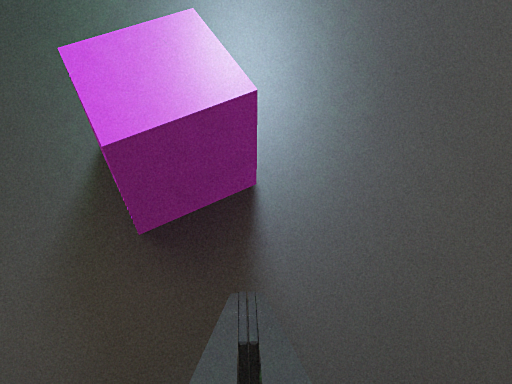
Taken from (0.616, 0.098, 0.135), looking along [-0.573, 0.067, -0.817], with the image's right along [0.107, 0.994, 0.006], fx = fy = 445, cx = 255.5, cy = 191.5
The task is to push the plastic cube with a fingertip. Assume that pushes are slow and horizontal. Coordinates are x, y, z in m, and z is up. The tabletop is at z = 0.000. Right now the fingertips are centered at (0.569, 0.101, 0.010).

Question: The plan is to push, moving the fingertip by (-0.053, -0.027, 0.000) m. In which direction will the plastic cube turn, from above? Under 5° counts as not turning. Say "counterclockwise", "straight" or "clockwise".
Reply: clockwise
